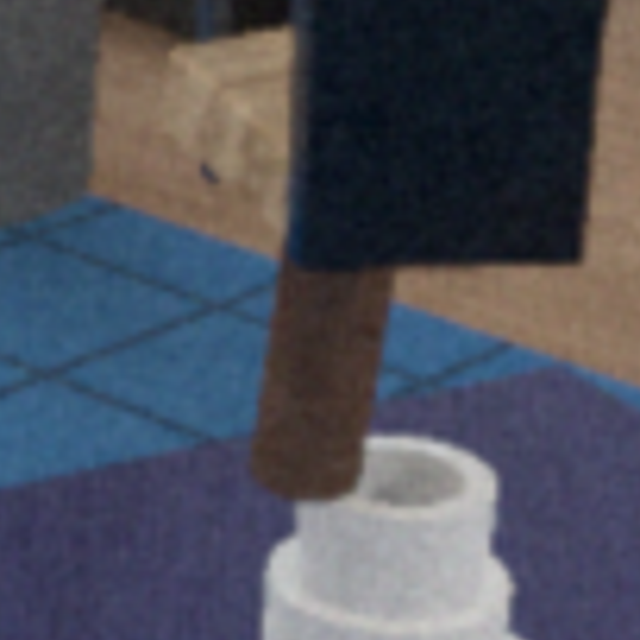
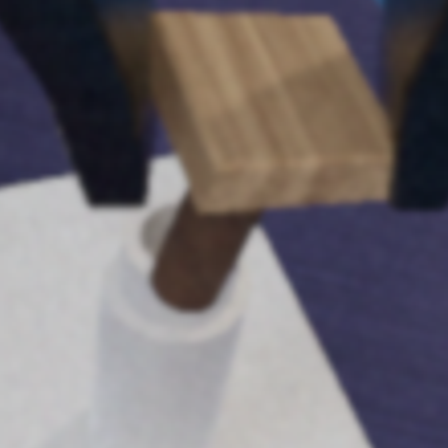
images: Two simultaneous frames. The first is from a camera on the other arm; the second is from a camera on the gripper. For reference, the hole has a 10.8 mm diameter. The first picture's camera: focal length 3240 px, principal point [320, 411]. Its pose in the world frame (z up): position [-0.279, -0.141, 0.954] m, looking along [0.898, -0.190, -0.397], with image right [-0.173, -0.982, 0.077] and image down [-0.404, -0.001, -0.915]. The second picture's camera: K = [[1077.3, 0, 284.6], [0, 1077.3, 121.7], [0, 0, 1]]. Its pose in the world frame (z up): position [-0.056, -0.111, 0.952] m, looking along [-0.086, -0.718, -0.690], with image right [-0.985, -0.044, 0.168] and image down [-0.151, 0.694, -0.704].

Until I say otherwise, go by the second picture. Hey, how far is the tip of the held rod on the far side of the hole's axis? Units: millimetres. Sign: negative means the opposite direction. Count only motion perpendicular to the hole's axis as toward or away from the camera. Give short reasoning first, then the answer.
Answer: The second picture: tip at [185, 282], hole at [184, 236]
The first picture: tip at [305, 470], hole at [398, 476]
Let g be the gap along the axis, d the offset away from the second picture's camera, and s the offset to the right in the second picture
s ≈ 1.0 mm
In the second picture it looks -5.2 mm out along the axis: 0.63 g + 0.77 d = -5.2
In the first picture it looks -0.2 mm out along the axis: 0.91 g + 0.09 d - 0.4 s = -0.2
Solving: g = 1.0 mm, d = -7.5 mm
Answer: -7.5

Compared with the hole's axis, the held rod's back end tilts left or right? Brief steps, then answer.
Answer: Tip at [185, 282]
30 mm back along its center line: [271, 101]
If it were straight, that would be at [217, 95]
The difference has a component of 54.8 px right
At about 10.34 px/mm, that's 54.8 / 10.34 = 5.3 mm
Its back end leans asin(5.3 / 30) = 10° that way, so its tip points left
Answer: right

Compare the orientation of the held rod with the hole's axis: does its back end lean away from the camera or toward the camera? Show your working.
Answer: If it were straight, the held rod would be seen about 37° from end-on
It's seen about 40° from end-on
Its back end leans 40 - 37 = 3° away from the camera, so its tip points toward the camera
Answer: away
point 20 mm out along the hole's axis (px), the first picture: [422, 231]
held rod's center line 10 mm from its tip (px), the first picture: [322, 359]
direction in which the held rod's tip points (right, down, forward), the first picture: [-0.13, 0.83, 0.54]
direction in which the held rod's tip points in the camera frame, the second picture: [-0.34, 0.69, 0.64]
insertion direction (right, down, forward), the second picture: [-0.17, 0.70, 0.69]
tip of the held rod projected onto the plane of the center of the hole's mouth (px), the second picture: [184, 287]
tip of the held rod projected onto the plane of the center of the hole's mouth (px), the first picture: [304, 481]
